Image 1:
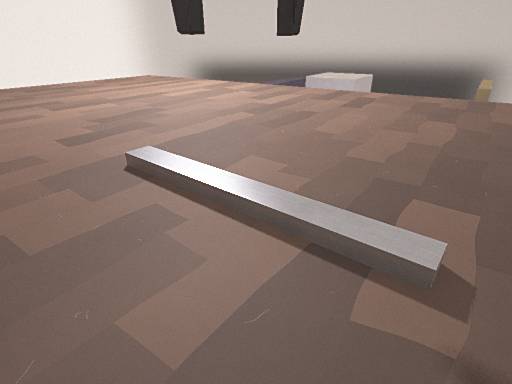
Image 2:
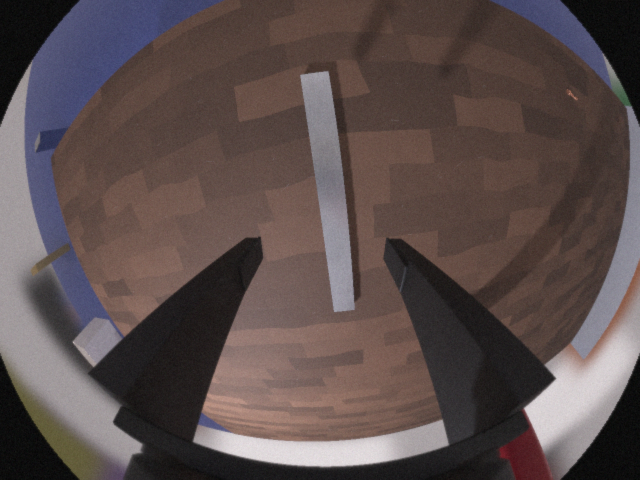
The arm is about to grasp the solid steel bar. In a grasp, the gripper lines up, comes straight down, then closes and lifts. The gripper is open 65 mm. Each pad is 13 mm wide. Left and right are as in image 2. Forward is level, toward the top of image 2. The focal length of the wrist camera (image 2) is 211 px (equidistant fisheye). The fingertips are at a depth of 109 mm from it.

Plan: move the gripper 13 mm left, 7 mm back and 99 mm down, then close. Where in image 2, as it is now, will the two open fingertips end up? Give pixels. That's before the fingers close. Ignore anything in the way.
(277, 210) and (343, 210)

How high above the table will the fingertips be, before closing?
6 mm

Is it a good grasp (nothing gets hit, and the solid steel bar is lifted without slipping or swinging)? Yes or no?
No
